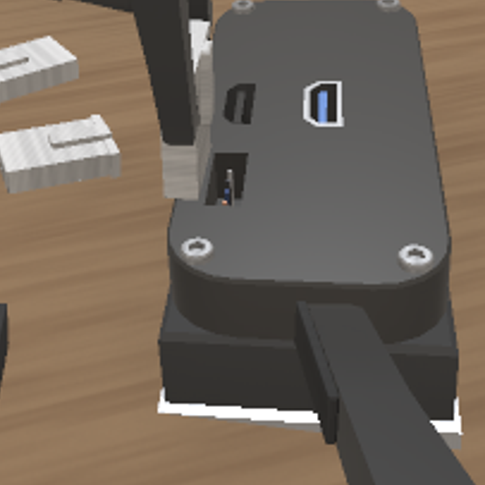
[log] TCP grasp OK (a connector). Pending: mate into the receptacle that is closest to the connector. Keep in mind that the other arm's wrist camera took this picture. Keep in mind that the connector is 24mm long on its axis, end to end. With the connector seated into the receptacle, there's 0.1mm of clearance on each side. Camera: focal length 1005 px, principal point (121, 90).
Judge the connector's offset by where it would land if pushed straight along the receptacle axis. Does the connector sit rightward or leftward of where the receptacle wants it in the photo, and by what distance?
Leftward, 6.3 mm
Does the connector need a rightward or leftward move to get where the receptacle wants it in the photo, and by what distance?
Rightward, 6.3 mm
